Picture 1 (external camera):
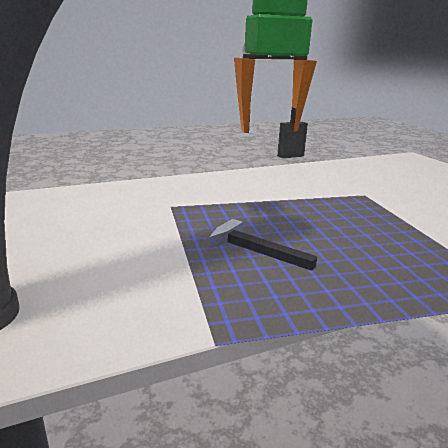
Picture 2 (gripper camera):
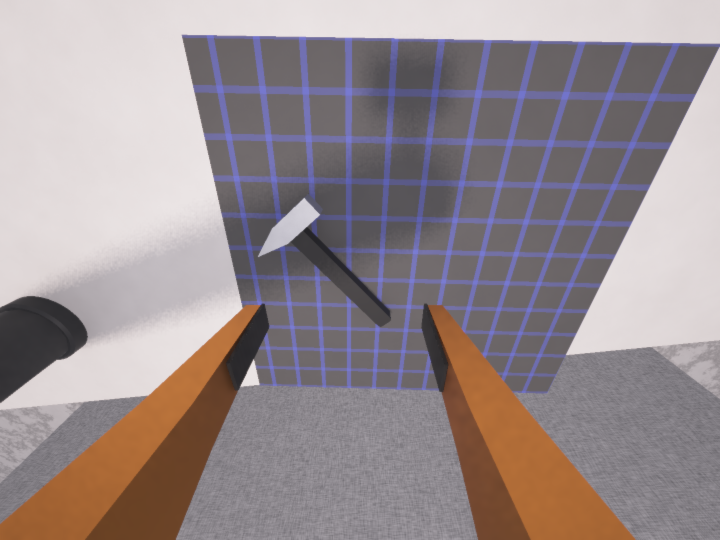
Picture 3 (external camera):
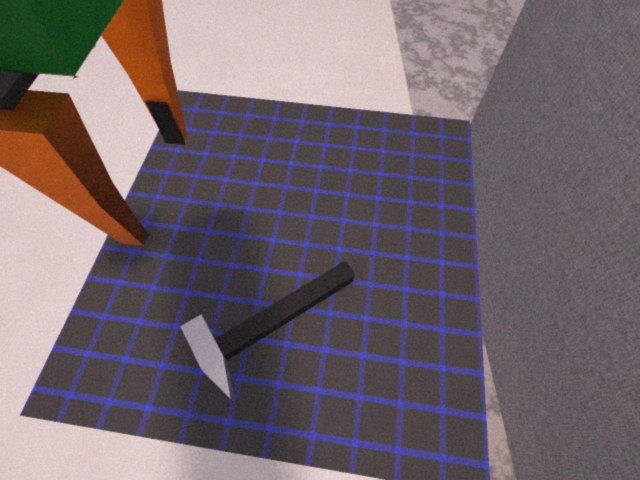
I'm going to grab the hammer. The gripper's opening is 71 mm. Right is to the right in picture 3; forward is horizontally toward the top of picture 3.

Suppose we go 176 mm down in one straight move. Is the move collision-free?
No.
